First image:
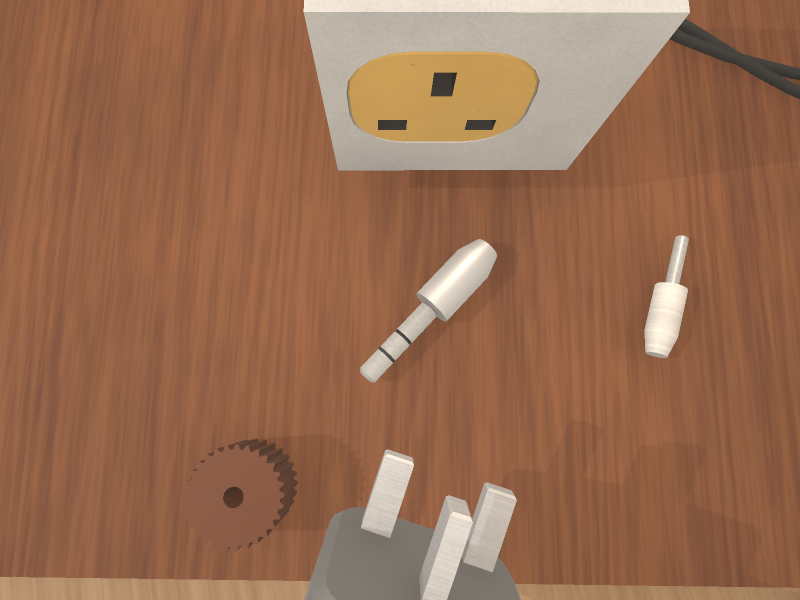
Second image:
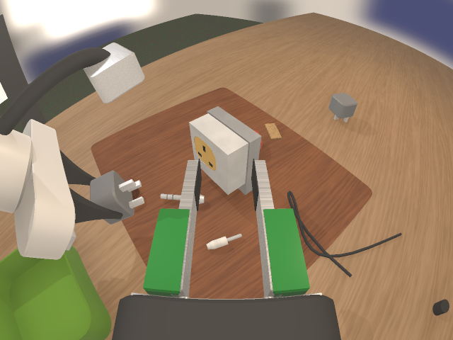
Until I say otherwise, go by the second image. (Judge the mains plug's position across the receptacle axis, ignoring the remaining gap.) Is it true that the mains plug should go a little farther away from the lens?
Yes
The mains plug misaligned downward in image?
No
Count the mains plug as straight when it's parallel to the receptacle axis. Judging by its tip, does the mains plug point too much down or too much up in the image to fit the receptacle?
down
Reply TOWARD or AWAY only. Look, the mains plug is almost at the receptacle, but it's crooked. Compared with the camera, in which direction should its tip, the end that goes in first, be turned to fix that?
AWAY
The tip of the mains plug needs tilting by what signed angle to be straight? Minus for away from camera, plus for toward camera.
-21°
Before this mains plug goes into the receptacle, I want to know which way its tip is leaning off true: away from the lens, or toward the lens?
Toward the lens
